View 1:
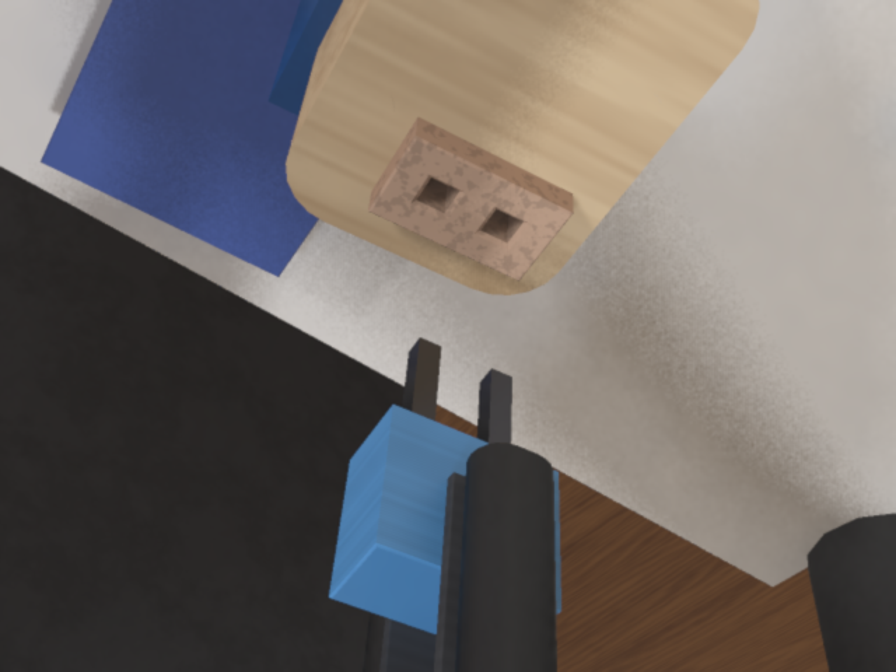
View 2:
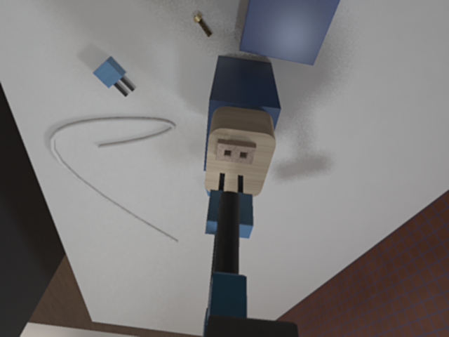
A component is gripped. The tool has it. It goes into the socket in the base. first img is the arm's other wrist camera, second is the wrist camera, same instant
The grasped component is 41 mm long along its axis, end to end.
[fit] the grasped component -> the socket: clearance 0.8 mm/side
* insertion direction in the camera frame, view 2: [0.06, -0.69, 0.73]
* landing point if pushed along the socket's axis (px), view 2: (232, 148)
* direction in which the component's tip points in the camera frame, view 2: [0.06, -0.69, 0.73]
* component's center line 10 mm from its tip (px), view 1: (457, 414)
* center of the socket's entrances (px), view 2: (235, 154)
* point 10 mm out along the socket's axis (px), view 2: (235, 163)
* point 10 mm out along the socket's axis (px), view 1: (467, 252)
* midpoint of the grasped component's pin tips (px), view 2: (231, 175)
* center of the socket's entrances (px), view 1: (470, 213)
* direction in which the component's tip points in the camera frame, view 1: [0.06, -0.69, 0.73]
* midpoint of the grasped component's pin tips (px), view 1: (460, 364)
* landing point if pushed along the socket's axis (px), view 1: (469, 242)
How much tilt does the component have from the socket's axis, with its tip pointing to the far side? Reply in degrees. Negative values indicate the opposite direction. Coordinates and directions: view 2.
0
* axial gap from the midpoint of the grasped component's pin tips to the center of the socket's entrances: 29 mm
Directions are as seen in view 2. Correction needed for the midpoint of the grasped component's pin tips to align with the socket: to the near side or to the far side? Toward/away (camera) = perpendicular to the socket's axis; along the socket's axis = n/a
far side
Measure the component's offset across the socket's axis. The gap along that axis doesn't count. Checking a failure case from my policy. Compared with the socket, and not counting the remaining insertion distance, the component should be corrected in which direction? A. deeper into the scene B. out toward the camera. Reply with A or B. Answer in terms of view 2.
A
